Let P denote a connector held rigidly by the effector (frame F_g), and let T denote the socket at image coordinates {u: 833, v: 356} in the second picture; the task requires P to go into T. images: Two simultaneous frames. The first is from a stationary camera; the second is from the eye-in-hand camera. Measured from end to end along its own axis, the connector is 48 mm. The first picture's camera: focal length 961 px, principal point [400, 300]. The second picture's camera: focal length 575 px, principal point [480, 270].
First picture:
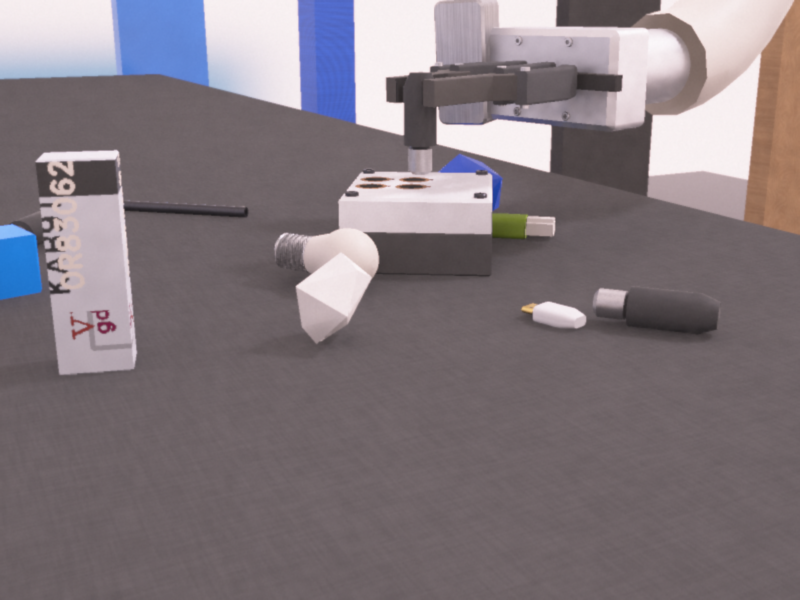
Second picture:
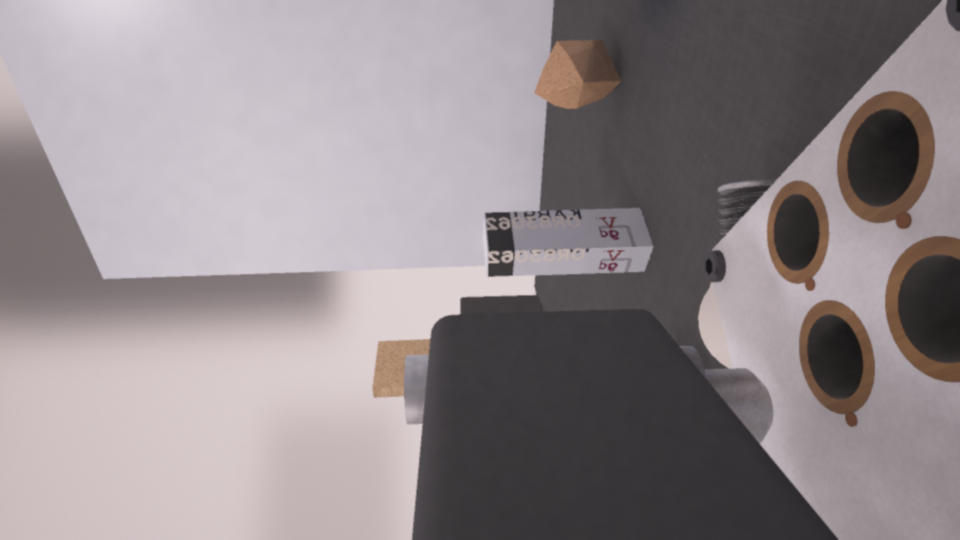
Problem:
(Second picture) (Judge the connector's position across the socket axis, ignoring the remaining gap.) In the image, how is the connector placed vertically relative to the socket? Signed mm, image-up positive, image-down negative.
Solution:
-6.7 mm

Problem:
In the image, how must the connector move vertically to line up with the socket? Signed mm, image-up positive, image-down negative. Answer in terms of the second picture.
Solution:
+6.7 mm

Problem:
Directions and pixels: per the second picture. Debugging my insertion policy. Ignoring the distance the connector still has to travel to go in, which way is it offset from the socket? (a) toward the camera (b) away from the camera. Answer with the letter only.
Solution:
b

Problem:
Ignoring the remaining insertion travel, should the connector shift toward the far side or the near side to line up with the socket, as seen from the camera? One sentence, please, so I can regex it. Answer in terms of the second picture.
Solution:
It should shift toward the near side.

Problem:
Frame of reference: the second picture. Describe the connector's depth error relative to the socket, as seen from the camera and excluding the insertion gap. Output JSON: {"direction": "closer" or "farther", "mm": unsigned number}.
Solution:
{"direction": "farther", "mm": 7.7}
